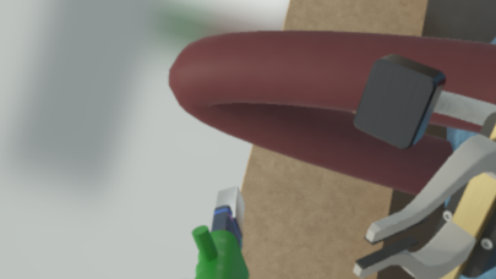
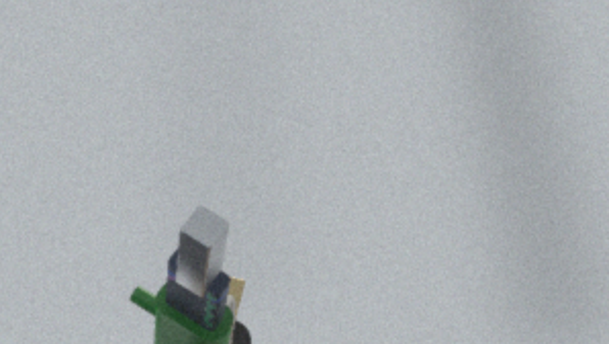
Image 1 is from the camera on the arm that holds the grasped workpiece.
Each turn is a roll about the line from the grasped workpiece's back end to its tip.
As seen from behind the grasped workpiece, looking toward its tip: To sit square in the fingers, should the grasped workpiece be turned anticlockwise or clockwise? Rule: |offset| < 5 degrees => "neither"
clockwise
